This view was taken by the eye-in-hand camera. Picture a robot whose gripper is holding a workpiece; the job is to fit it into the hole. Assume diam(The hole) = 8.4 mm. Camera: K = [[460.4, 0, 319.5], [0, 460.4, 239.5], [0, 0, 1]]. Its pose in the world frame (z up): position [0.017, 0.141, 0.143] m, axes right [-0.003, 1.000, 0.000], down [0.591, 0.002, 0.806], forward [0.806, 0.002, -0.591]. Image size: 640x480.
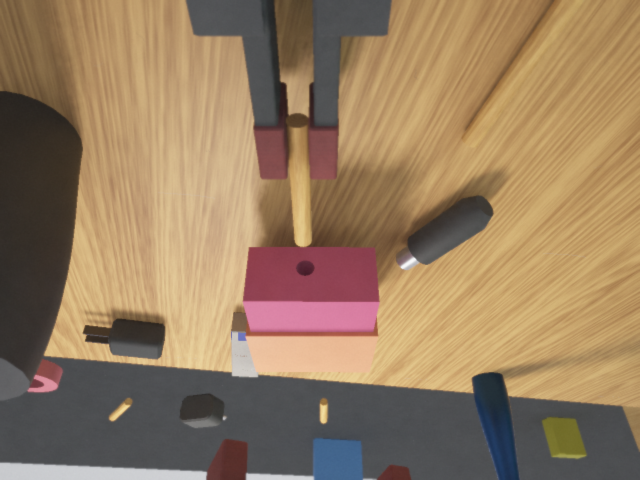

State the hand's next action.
It's lined up and straight, so push it straight in.

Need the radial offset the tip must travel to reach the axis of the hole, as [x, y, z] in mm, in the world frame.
[0.0, 0.3, 0.0]

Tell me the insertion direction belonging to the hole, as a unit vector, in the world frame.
[1.00, 0.00, 0.00]
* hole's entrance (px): [305, 268]
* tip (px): [303, 239]
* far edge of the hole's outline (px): [304, 260]
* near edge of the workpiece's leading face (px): [303, 246]
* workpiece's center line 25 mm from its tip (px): [301, 200]
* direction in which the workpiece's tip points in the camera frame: [0.00, 0.59, 0.81]
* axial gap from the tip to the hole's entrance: 22 mm
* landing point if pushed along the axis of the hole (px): [304, 268]
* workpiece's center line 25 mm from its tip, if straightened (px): [301, 200]
